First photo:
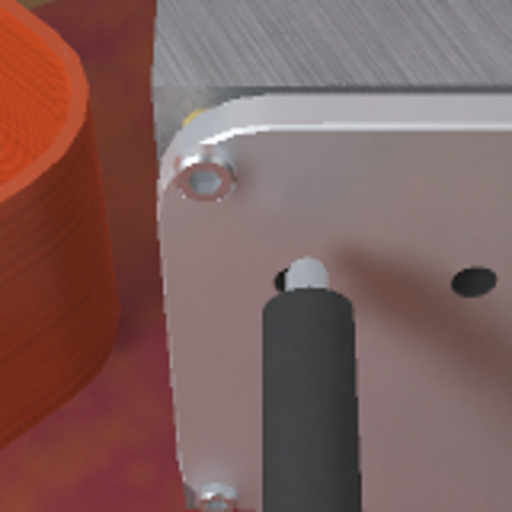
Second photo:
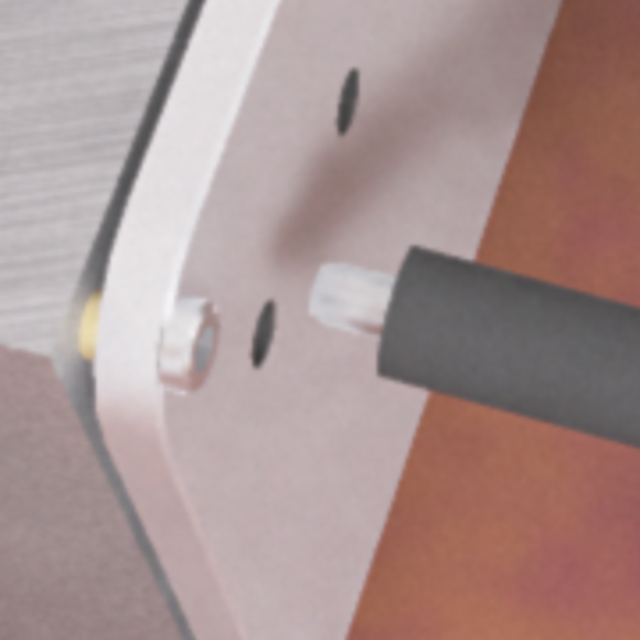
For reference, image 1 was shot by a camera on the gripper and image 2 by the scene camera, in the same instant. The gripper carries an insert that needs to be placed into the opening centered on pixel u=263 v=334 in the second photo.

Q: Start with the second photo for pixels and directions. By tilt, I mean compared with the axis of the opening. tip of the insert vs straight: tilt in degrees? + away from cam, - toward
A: -5°
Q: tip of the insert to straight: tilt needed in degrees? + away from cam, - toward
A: +5°
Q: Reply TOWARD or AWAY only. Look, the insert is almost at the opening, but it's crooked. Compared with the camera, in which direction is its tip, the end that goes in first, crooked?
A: TOWARD
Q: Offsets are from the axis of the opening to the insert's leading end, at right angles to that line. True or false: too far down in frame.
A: False
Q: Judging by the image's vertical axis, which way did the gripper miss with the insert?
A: Up
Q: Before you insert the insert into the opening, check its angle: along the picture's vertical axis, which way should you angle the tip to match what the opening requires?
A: Down
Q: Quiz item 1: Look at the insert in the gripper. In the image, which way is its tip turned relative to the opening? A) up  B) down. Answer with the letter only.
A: A
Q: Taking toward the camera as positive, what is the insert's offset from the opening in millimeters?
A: 7 mm
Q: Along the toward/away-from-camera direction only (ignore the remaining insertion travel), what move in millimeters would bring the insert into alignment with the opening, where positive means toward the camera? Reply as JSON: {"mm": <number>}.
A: {"mm": -7}
